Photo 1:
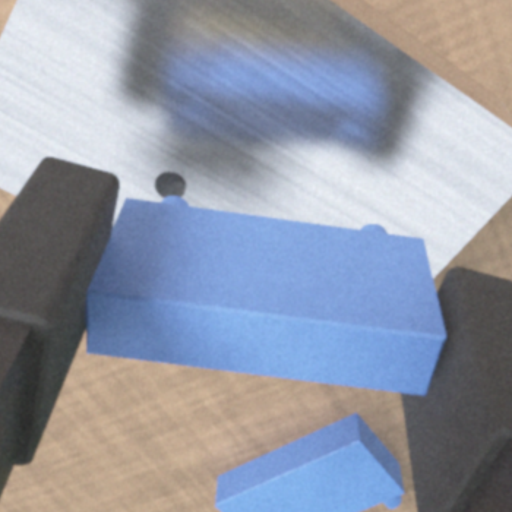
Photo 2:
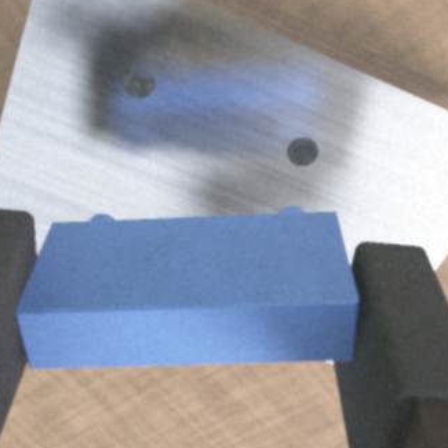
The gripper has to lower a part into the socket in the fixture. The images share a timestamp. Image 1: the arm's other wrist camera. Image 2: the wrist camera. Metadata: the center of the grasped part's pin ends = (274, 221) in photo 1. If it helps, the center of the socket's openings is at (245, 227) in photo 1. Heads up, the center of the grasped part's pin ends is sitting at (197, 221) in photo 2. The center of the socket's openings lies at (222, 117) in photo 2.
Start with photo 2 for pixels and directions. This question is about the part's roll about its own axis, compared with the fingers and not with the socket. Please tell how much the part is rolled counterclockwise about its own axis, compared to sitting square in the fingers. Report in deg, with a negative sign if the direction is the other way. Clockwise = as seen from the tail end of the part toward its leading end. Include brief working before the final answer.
Across its leading end, its midline runs from (89, 225) to (306, 216)
Square in the fingers, that would run from (88, 211) to (304, 230)
So it's rolled about 8° counterclockwise
Answer: +8
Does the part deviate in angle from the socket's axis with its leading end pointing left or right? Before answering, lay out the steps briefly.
Leading end at (197, 221)
30 mm back along its center line: (188, 326)
If it were straight, that would be at (178, 324)
The difference has a component of 9.5 px right
At about 7.17 px/mm, that's 9.5 / 7.17 = 1.3 mm
Its tail end leans asin(1.3 / 30) = 2° that way, so its leading end points left
Answer: Left
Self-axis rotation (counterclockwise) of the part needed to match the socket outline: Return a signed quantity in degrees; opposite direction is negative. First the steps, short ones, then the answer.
Across its leading end, its midline runs from (89, 225) to (306, 216)
Matched to the socket, that would run from (93, 182) to (294, 257)
So it's rolled about 26° counterclockwise
Answer: -26
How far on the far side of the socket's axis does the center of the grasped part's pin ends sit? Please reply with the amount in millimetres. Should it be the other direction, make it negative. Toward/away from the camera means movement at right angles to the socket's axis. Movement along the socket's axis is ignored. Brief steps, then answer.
Photo 2: leading end at (197, 221), socket at (222, 117)
Photo 1: leading end at (274, 221), socket at (245, 227)
Let g be the gap along the axis, d the offset away from photo 2's camera, and s the offset to the right in photo 2
s ≈ -1.4 mm
In photo 2 it looks 18.1 mm out along the axis: 0.36 g + 0.93 d + 0.01 s = 18.1
In photo 1 it looks -1.3 mm out along the axis: 0.52 g - 0.83 d - 0.22 s = -1.3
Solving: g = 17.3 mm, d = 12.8 mm
Answer: +12.8
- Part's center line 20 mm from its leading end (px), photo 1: (268, 291)
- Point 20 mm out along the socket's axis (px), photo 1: (241, 288)
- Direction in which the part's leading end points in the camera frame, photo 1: [0.02, -0.56, 0.83]
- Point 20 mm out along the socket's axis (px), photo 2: (215, 162)
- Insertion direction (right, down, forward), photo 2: [0.07, -0.56, 0.83]
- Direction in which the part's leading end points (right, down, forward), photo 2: [0.02, -0.56, 0.83]
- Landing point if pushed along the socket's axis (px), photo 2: (204, 178)
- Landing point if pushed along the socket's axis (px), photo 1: (274, 174)
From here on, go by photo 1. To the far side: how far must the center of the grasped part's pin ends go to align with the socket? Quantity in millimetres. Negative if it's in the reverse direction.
+11.8
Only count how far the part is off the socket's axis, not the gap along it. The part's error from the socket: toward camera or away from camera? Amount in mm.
Toward camera, 11.8 mm.
